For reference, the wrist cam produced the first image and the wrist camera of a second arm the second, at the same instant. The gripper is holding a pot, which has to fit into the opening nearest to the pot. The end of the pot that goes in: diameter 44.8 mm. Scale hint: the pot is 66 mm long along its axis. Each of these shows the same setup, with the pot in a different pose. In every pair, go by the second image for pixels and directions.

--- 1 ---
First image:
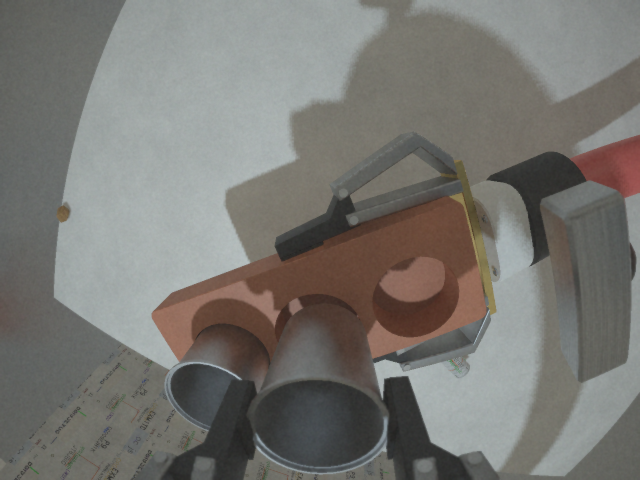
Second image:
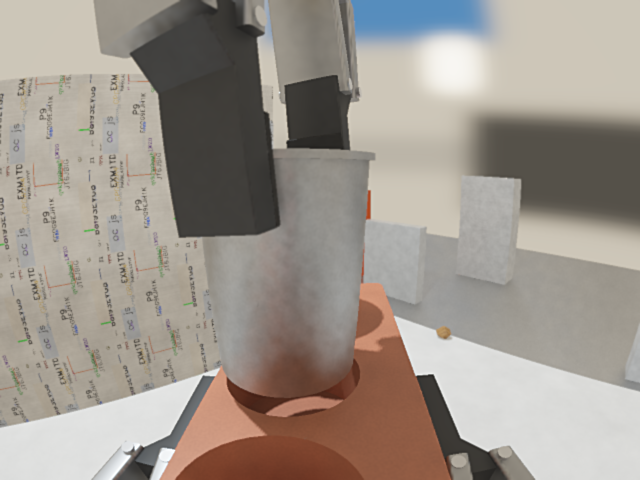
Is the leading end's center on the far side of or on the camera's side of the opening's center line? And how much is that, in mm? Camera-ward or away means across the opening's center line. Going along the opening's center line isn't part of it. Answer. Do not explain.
Camera's side, 3.5 mm
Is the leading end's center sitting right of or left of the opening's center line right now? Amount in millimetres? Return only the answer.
Left, 1.4 mm

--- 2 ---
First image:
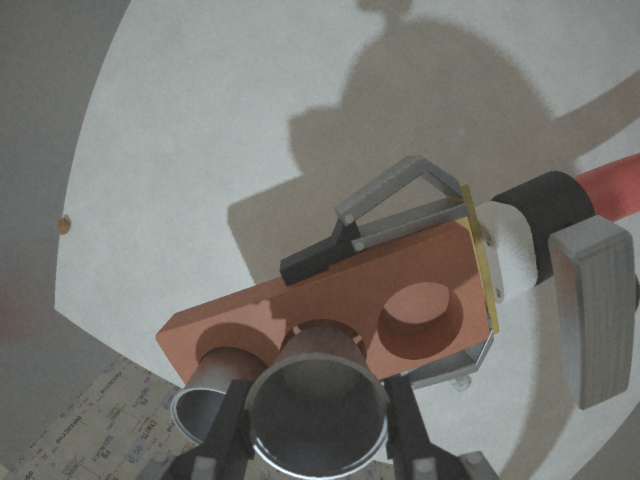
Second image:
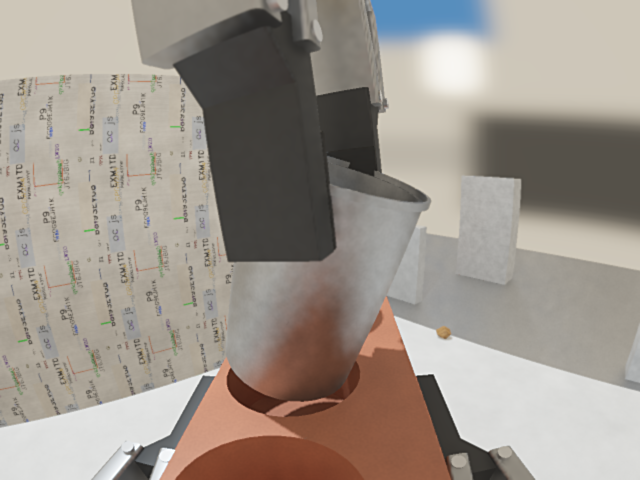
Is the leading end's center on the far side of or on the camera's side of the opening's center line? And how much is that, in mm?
Far side, 1.3 mm
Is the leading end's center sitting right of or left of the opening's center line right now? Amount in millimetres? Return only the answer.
Left, 0.9 mm

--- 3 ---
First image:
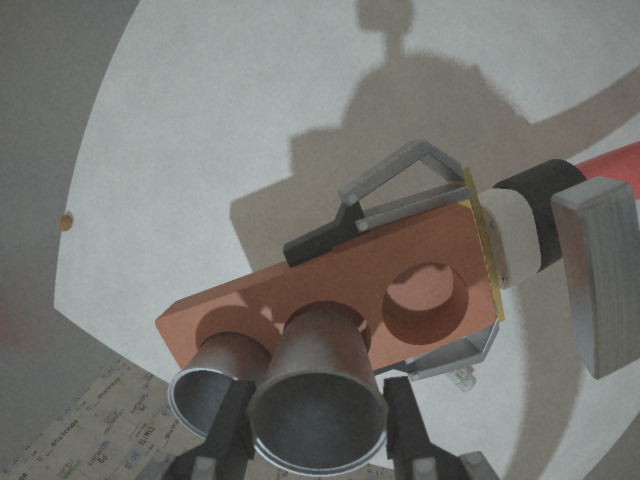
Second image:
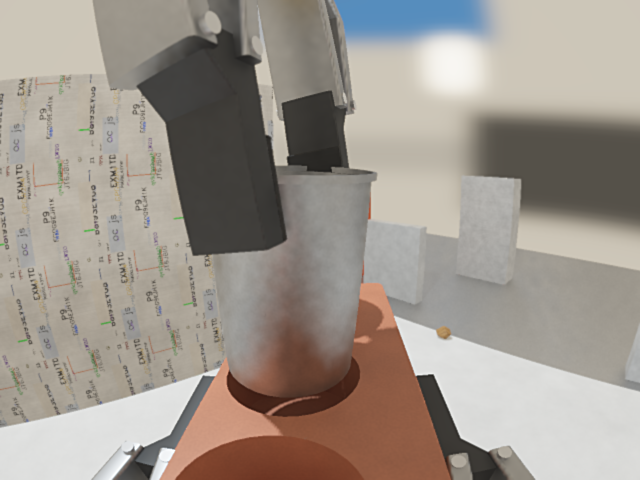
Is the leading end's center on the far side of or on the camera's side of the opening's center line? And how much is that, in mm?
Far side, 3.2 mm
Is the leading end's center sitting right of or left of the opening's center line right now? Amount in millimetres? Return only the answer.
Left, 0.7 mm

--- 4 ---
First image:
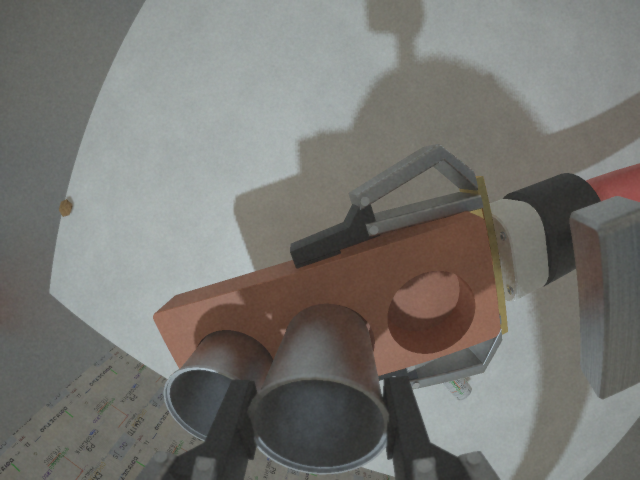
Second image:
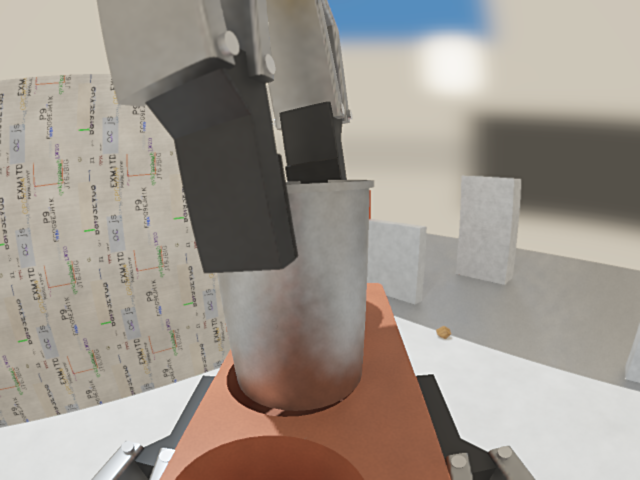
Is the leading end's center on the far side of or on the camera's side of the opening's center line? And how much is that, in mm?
Camera's side, 0.3 mm
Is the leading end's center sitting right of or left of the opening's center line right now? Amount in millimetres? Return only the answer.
Right, 2.5 mm
